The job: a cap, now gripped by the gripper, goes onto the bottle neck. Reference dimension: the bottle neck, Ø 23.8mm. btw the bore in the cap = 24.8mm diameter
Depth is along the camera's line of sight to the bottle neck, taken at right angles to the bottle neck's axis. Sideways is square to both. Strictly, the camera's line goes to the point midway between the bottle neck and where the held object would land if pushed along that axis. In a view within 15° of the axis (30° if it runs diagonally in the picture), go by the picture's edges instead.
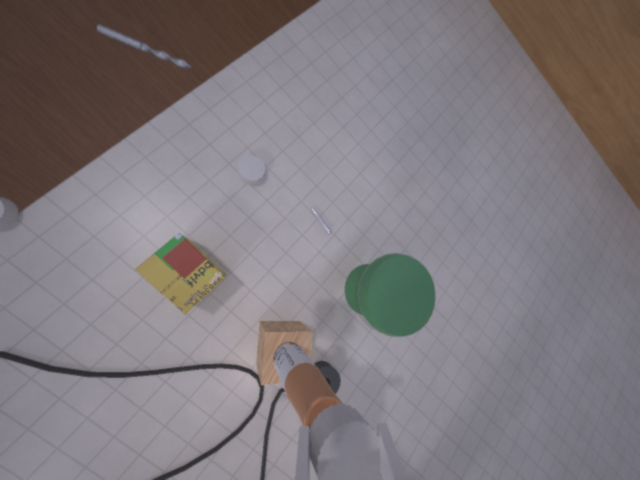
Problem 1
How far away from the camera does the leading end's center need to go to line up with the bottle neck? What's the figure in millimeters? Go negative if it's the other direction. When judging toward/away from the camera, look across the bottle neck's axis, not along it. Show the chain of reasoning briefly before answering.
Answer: Leading end at [337, 437], bottle neck at [325, 418]
Gap along the axis ≈ 23.2 mm
Pushed straight on, it lands at [321, 411]
Its miss has a component of 8.8 px towards the camera
Scale that way ≈ 1.77 px/mm
Offset = 8.8 / 1.77 = 5.0 mm
Answer: 5.0
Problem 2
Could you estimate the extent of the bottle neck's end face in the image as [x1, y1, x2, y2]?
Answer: [305, 396, 344, 441]
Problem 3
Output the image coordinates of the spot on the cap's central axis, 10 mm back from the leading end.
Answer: [345, 451]
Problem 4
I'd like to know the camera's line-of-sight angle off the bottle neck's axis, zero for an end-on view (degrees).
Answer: 34
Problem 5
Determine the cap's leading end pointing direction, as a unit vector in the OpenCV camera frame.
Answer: [-0.30, 0.12, 0.95]
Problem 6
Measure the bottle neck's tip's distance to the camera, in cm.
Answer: 17.2 cm
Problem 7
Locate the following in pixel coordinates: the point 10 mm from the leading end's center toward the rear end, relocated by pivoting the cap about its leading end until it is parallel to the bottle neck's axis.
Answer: [345, 451]
